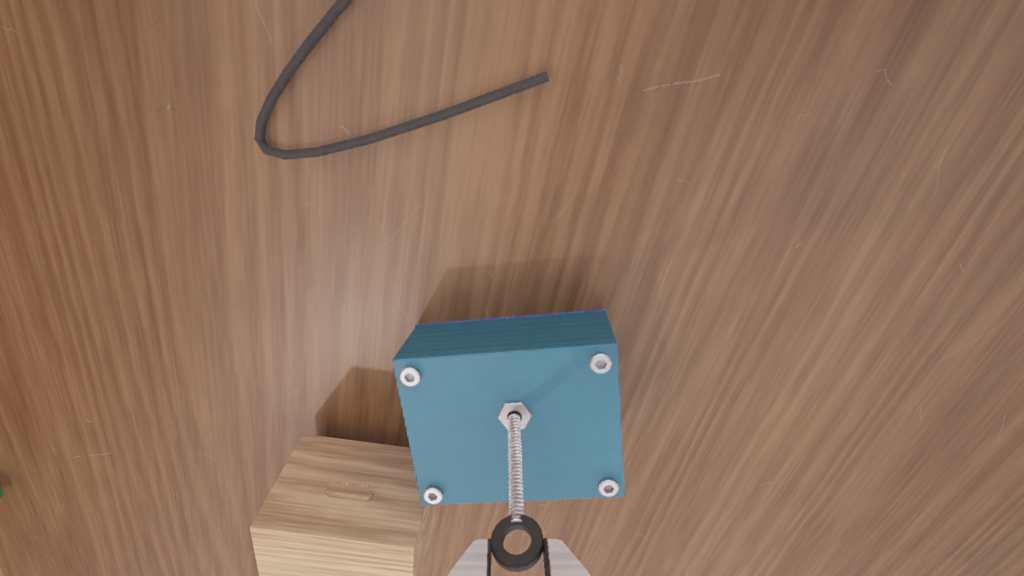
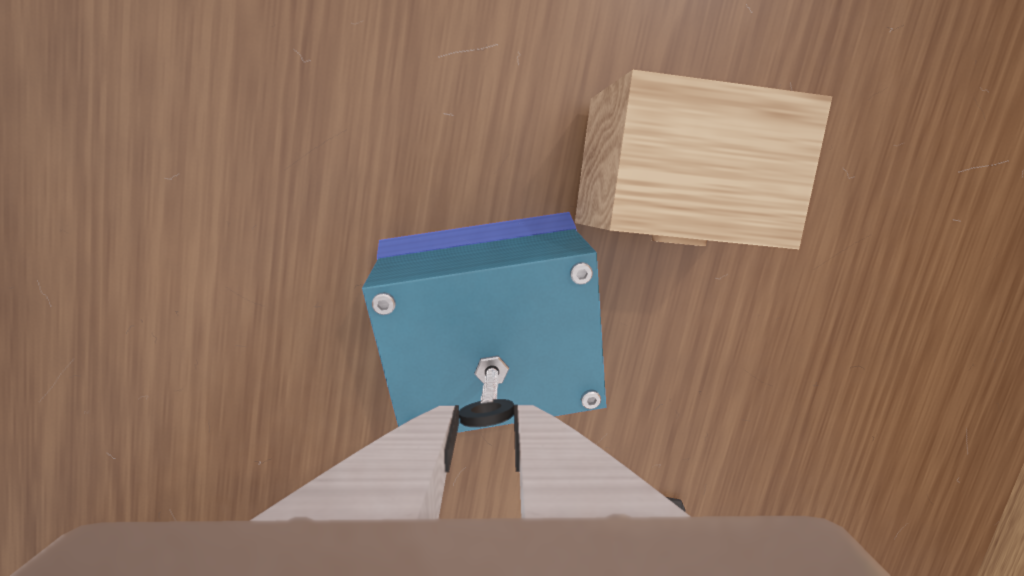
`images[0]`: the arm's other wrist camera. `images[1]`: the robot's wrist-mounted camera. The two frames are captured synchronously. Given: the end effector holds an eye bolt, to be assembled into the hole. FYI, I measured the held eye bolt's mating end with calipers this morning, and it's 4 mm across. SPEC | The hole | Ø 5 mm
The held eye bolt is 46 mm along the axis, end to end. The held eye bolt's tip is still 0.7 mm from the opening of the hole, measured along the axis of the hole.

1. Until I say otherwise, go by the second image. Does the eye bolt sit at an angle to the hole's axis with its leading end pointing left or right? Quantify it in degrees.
right, 3°
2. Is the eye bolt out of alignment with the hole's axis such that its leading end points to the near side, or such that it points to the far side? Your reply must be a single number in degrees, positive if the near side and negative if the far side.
-18
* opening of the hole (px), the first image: (514, 417)
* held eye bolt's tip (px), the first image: (514, 417)
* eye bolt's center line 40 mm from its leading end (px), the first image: (517, 544)
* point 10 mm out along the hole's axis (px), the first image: (512, 435)
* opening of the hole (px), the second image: (491, 372)
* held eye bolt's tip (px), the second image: (492, 374)
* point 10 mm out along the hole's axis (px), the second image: (493, 389)
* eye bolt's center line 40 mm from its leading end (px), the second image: (486, 413)
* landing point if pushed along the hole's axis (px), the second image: (492, 373)
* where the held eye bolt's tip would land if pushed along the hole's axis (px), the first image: (514, 416)
